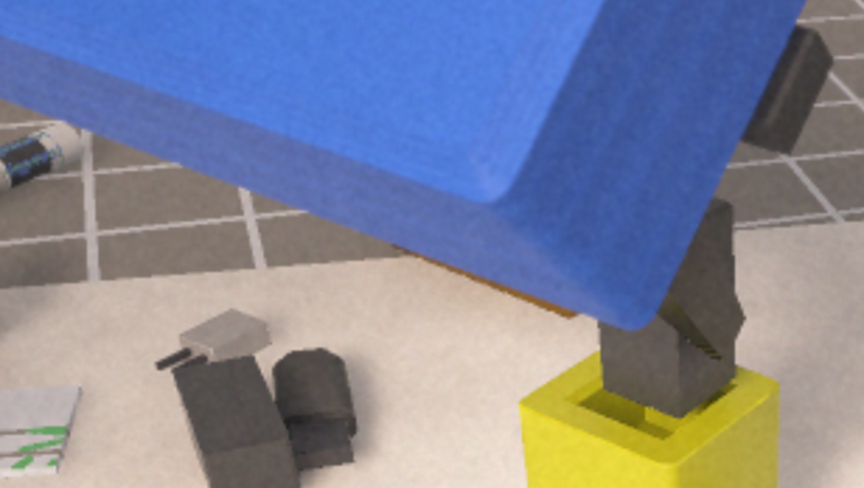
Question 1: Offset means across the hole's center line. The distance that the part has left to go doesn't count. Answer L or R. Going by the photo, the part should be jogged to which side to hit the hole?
L

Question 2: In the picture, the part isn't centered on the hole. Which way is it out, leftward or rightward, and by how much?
Rightward, 3.3 mm

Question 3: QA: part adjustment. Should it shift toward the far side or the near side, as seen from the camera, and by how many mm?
Far side, 2.0 mm

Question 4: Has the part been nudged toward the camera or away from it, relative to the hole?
Toward it

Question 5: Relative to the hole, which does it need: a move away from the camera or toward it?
away
